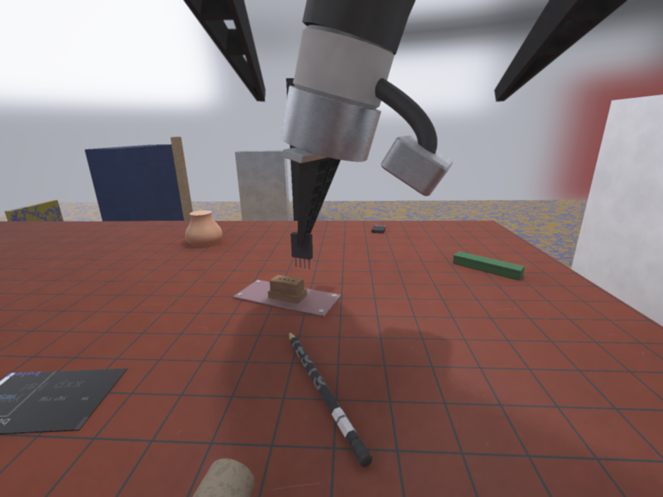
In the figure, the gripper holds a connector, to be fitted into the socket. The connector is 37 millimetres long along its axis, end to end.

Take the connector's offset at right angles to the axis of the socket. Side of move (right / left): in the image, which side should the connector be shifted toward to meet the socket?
Left
